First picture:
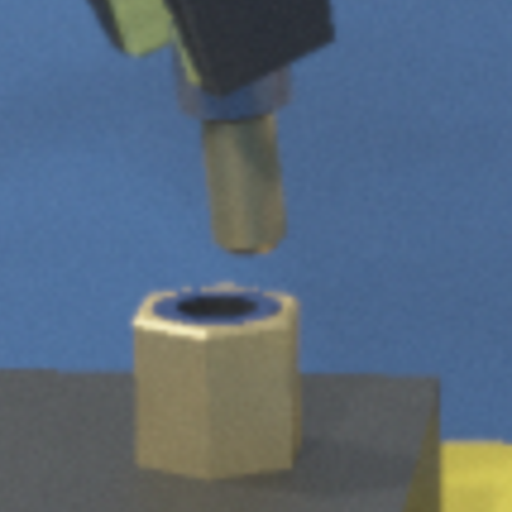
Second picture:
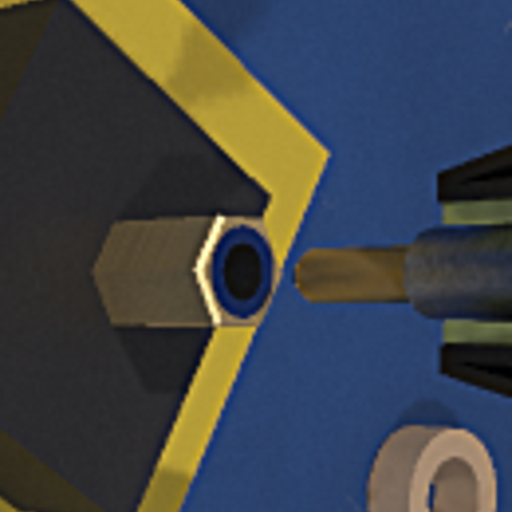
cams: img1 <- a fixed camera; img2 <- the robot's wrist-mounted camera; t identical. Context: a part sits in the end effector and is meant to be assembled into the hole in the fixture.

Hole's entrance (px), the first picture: (216, 307)
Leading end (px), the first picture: (251, 247)
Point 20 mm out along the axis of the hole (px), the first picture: (210, 38)
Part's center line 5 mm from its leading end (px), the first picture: (244, 181)
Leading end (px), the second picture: (307, 276)
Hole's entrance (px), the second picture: (242, 271)
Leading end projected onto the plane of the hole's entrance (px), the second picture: (260, 277)
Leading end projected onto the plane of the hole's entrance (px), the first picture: (252, 304)

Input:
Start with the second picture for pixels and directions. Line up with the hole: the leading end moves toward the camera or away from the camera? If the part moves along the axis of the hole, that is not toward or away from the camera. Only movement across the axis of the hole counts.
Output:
Toward

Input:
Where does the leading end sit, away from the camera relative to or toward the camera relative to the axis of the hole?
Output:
Away

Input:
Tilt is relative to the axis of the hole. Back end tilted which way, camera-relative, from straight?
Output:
Toward the camera.

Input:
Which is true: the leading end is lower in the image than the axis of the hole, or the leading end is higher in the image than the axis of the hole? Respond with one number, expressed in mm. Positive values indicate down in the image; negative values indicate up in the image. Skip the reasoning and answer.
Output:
+0.6
